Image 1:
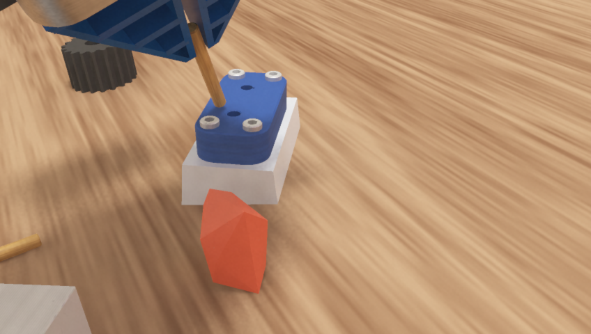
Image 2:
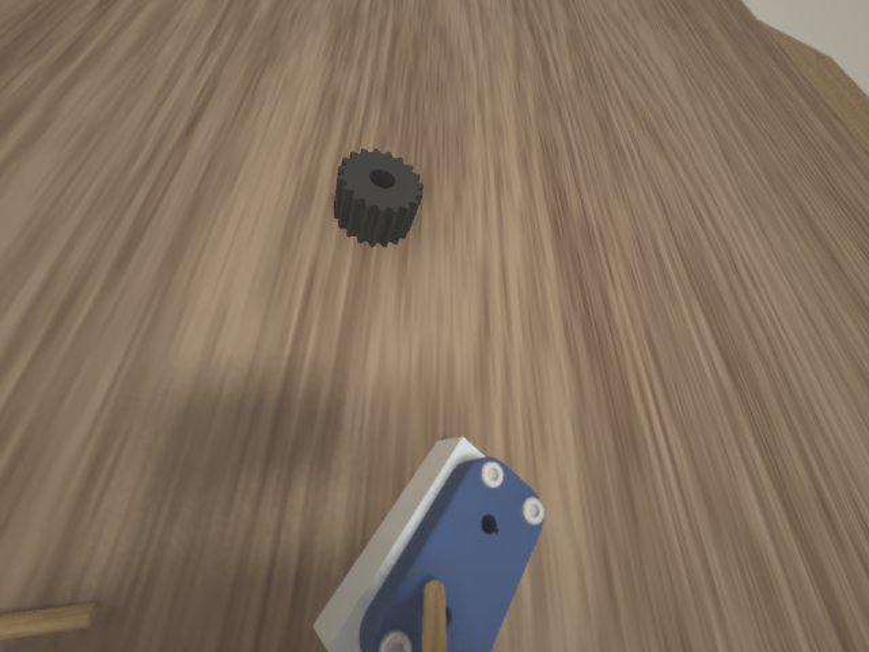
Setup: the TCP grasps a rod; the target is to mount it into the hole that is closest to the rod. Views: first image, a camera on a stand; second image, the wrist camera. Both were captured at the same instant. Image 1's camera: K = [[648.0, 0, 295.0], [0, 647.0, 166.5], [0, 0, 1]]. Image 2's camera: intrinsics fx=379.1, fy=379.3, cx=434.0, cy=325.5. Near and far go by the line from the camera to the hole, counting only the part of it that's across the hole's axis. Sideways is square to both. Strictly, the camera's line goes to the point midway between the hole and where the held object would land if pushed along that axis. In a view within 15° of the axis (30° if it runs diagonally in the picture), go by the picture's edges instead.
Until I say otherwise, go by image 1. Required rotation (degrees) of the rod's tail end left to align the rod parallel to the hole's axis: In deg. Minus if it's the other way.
-9.6
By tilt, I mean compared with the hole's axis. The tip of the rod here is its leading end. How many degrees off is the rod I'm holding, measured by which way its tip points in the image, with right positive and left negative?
9.6°
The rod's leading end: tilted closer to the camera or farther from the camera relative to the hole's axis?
farther
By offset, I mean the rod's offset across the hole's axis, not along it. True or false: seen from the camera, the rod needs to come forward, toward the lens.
True
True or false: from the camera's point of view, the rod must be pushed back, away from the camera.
False
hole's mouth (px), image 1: (233, 113)
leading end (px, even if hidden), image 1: (220, 102)
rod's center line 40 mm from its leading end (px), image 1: (192, 31)
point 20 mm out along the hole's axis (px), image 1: (231, 58)
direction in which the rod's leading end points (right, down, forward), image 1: [0.10, 0.44, 0.89]
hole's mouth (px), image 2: (441, 617)
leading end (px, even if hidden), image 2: (434, 589)
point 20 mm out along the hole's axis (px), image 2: (487, 646)
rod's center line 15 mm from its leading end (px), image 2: (434, 647)
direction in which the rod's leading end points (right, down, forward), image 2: [0.00, 0.00, 1.00]
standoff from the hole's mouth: 2 mm
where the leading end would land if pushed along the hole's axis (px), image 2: (430, 587)
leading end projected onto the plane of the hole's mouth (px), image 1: (220, 108)
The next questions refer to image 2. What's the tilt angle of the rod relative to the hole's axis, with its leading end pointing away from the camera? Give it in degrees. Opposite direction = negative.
+8.6
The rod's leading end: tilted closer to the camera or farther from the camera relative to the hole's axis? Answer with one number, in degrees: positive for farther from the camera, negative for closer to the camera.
+8.6
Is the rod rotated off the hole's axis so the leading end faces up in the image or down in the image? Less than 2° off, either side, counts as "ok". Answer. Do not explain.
up
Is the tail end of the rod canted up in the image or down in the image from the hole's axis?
down
